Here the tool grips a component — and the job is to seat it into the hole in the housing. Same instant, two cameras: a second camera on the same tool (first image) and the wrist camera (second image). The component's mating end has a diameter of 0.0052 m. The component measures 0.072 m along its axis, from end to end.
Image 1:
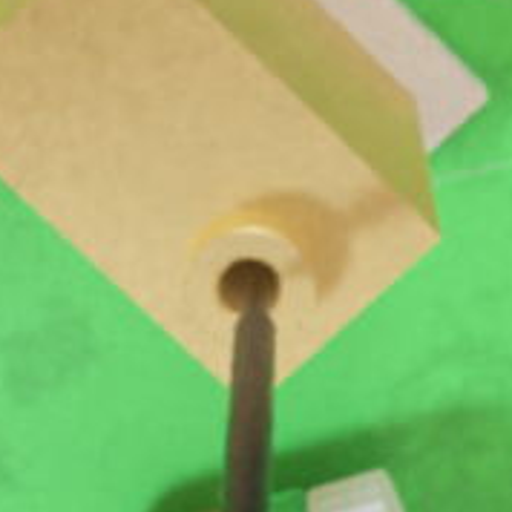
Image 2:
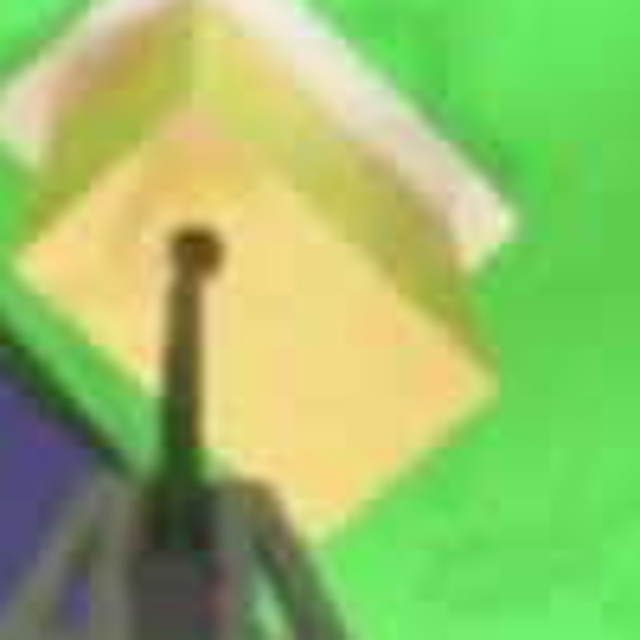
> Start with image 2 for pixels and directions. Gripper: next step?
It's lined up and straight, so guide it straight in.
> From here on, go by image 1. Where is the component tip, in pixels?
(256,302)
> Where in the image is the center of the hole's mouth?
(249,289)
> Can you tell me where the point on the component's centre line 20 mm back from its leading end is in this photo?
(252,377)
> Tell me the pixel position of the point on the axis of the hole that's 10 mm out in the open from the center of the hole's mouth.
(248,324)
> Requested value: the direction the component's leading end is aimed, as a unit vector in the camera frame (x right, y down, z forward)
[0.02, -0.26, 0.97]
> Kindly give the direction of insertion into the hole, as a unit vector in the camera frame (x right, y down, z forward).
[0.02, -0.26, 0.97]
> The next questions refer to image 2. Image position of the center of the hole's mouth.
(193,254)
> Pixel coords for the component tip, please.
(186,266)
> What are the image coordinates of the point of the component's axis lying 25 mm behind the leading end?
(183,360)
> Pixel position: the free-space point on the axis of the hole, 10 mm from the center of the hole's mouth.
(192,288)
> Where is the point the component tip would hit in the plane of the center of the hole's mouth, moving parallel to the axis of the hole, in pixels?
(186,254)
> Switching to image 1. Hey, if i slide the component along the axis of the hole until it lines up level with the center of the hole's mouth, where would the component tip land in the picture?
(257,289)
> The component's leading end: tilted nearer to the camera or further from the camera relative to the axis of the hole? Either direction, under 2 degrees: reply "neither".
neither
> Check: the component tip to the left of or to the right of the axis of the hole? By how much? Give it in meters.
0.0009 m right
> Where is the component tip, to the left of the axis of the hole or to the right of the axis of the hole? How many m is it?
0.0009 m right
